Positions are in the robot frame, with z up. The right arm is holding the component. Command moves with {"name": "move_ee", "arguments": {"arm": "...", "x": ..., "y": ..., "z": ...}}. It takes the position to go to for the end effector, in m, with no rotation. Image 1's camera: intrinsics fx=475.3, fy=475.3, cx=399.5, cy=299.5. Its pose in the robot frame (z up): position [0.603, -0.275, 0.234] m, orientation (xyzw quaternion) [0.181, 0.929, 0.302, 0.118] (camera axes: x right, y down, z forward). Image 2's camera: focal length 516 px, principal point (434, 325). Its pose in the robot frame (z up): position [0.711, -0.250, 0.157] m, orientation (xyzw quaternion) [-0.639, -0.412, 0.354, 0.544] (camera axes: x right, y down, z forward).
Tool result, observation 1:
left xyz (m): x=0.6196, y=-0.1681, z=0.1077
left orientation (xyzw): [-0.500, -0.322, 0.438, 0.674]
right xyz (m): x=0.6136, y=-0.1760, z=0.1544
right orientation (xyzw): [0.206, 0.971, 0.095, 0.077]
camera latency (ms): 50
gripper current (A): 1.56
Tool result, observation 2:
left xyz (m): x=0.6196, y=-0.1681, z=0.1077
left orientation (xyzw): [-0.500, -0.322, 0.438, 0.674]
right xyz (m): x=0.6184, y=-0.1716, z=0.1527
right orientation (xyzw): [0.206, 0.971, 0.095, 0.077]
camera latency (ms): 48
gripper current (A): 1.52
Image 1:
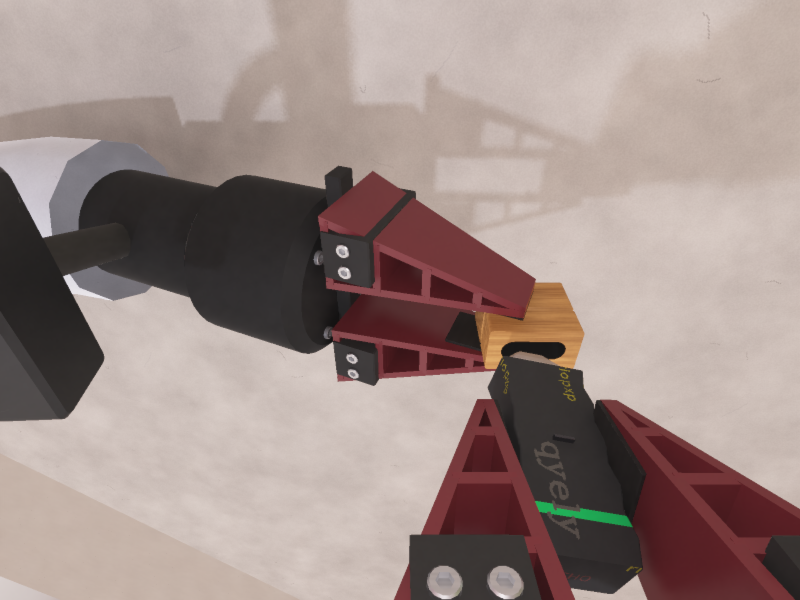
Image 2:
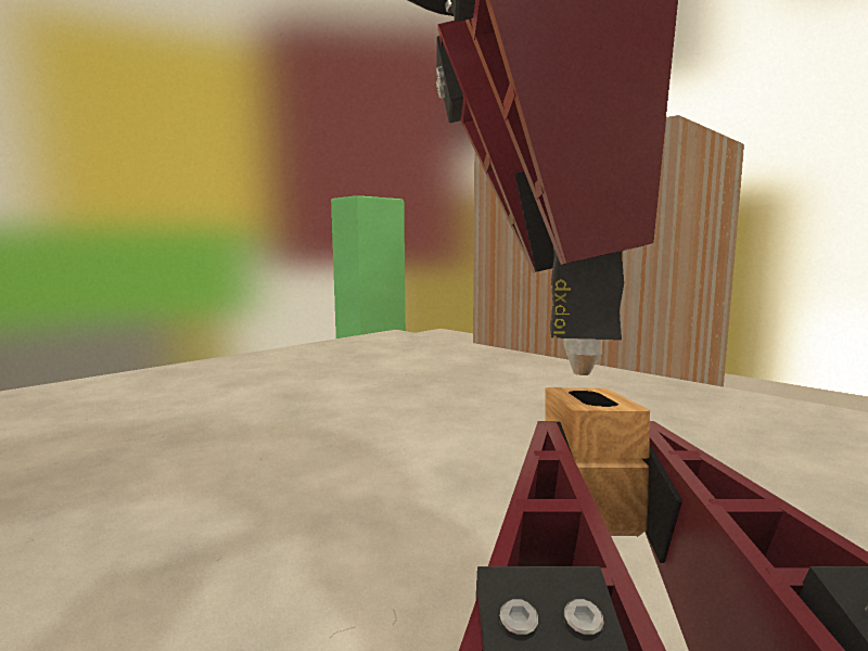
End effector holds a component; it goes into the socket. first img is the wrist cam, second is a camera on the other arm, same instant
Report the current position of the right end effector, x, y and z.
x=0.6184, y=-0.1716, z=0.1527

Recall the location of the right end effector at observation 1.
x=0.6136, y=-0.1760, z=0.1544

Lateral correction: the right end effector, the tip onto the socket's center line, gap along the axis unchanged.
{"name": "move_ee", "arguments": {"arm": "right", "x": 0.6169, "y": -0.1668, "z": 0.1523}}

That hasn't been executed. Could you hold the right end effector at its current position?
{"name": "move_ee", "arguments": {"arm": "right", "x": 0.6184, "y": -0.1716, "z": 0.1527}}
